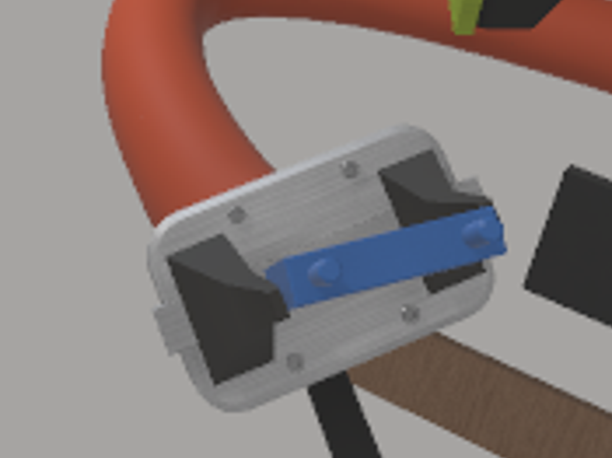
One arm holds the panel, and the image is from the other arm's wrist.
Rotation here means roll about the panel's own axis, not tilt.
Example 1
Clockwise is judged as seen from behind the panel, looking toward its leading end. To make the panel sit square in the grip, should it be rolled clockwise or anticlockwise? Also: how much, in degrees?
8 degrees clockwise
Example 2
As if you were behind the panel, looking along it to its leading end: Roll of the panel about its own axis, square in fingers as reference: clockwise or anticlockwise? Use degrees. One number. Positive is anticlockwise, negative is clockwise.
8
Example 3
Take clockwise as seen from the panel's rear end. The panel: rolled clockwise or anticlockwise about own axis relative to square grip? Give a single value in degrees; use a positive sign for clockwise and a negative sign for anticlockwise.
-8
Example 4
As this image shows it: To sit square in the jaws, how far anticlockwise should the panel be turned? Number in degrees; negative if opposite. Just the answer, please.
8
